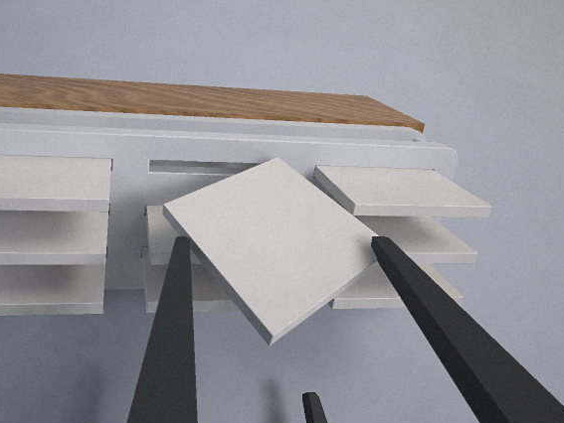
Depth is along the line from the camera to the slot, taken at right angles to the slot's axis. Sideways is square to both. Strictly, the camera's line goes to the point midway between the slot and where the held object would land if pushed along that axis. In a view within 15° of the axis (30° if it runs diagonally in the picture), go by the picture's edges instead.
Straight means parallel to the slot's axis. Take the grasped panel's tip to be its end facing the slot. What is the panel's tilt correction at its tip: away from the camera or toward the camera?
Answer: The tip needs 27° away from the camera.

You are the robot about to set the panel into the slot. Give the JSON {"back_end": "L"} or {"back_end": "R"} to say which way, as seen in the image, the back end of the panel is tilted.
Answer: {"back_end": "R"}

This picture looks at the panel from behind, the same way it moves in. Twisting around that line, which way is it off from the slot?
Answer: Counterclockwise.

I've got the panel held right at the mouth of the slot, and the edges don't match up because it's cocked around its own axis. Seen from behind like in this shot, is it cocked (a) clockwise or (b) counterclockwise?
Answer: b

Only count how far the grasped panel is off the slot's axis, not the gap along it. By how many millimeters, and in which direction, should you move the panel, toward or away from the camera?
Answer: 1 mm away from the camera

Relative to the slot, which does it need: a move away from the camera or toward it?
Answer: away
